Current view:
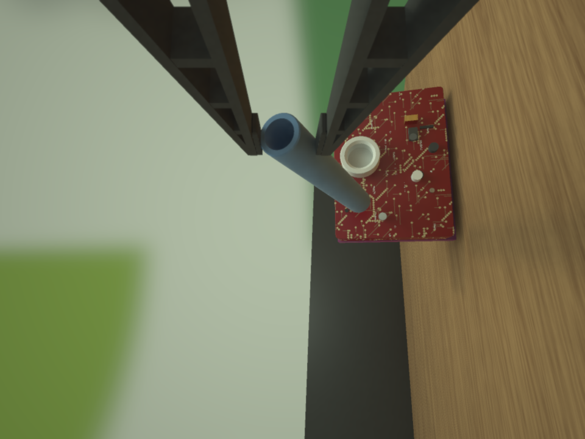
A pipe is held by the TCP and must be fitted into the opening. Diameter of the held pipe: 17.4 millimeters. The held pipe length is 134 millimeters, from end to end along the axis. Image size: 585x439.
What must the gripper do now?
Swing the pipe's rear end 10° right, pivoting on its tip. Shift the pipe 5.9 mm right and 37.9 mm farther from the camera. Then guide it straight in.
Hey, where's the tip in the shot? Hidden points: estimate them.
[358, 201]
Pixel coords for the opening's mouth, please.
[359, 154]
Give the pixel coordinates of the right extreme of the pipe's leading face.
[370, 198]
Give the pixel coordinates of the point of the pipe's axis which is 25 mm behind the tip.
[350, 194]
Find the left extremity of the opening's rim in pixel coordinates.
[347, 157]
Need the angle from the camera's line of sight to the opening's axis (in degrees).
19
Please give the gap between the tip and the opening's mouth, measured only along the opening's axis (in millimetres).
6.3
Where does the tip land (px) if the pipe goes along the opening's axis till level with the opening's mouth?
[359, 202]
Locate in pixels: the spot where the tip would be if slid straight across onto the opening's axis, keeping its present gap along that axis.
[359, 152]
